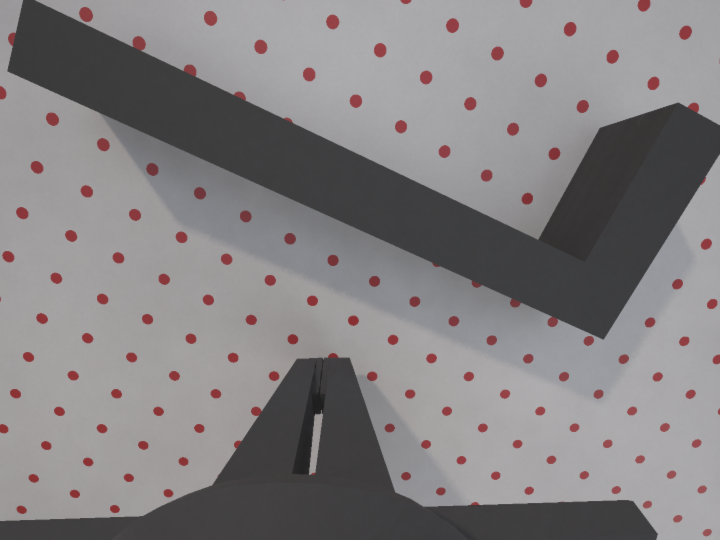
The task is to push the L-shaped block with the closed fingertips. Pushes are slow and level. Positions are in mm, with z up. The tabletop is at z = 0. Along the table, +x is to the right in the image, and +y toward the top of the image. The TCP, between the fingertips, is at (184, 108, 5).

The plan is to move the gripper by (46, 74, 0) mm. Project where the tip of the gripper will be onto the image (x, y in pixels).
(484, 117)

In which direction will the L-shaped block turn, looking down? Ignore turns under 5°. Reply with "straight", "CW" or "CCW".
CCW
